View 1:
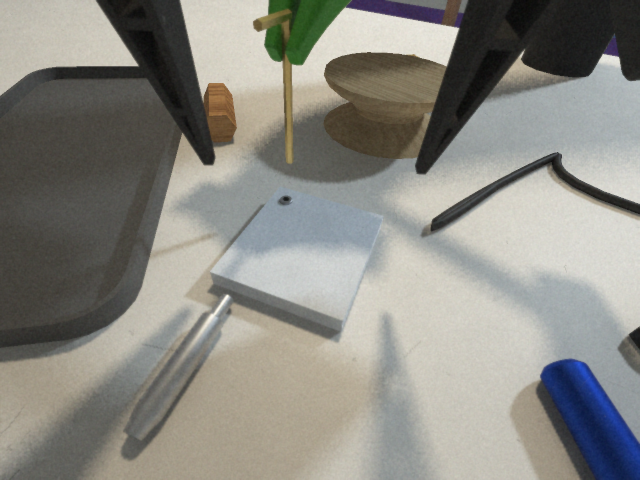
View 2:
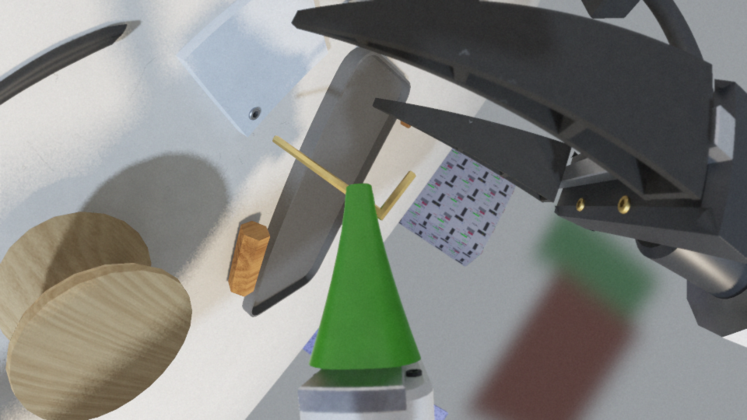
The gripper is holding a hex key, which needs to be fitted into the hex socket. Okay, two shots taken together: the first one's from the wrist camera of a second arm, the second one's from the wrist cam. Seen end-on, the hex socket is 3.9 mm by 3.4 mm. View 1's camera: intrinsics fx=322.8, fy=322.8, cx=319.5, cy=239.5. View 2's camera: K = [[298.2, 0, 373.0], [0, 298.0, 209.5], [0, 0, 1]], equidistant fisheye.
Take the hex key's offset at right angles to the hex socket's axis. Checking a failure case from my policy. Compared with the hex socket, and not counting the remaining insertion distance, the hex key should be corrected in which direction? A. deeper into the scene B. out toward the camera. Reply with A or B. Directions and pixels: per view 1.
B

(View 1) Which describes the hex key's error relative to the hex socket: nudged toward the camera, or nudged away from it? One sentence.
It's nudged away from the camera.

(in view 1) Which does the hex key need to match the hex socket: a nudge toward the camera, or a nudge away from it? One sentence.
It needs a nudge toward the camera.

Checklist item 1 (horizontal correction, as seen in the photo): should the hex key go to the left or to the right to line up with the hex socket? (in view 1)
Left

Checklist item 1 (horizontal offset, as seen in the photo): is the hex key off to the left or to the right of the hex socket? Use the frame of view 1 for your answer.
Right

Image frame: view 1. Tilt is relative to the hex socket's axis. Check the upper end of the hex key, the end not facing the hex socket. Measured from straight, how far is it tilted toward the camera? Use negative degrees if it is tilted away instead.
-2°

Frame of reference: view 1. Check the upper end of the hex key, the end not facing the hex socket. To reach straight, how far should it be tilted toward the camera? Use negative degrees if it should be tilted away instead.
2°

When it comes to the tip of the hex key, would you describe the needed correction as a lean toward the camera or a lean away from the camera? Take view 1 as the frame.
Away
